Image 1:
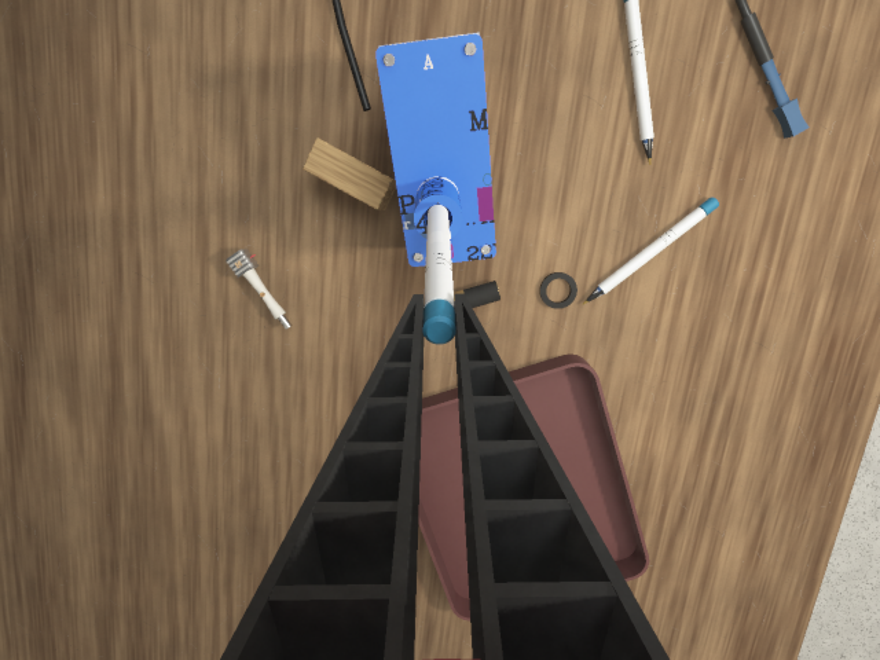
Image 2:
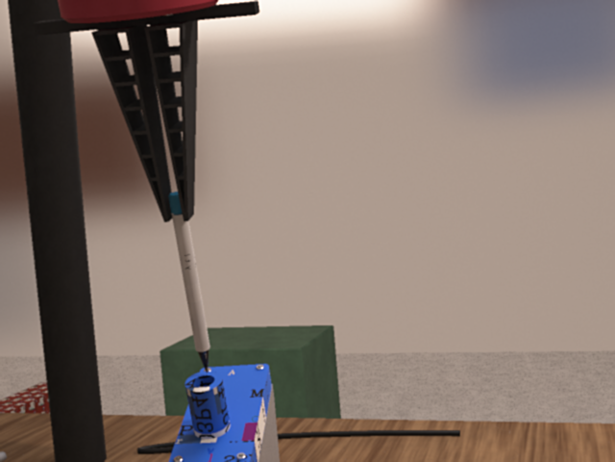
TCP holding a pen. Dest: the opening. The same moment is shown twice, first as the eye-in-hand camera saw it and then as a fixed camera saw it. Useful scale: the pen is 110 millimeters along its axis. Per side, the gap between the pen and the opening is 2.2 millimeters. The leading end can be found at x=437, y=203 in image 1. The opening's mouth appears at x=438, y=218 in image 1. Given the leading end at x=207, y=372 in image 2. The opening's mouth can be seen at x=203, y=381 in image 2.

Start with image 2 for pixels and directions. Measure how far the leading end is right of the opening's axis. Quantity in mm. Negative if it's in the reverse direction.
+3
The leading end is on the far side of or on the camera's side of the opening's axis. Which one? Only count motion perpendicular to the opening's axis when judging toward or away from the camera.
far side
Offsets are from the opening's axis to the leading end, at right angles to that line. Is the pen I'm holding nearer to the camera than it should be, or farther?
It's farther than it should be.
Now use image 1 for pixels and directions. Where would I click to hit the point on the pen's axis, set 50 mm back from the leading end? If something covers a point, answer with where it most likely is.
x=438, y=244
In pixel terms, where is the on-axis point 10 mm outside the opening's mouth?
x=438, y=226
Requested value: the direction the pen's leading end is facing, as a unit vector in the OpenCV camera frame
[-0.01, -0.50, 0.86]
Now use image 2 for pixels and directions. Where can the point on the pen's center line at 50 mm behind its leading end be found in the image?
x=193, y=295
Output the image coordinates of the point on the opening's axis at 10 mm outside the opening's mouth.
x=201, y=365
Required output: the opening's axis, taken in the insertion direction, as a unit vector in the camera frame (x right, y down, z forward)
[0.10, 0.93, 0.36]
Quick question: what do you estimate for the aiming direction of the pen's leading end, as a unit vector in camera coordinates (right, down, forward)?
[0.10, 0.93, 0.36]
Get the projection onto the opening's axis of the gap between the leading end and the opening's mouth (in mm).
1 mm
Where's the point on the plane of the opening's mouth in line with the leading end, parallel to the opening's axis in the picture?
x=207, y=374
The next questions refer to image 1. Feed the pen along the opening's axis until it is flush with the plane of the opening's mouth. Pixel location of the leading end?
x=437, y=202
